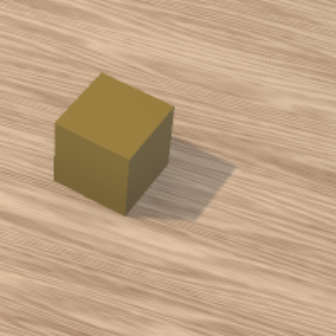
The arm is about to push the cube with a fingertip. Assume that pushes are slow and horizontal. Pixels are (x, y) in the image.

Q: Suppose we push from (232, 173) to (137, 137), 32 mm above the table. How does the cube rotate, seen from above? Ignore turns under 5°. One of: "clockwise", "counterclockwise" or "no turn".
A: no turn
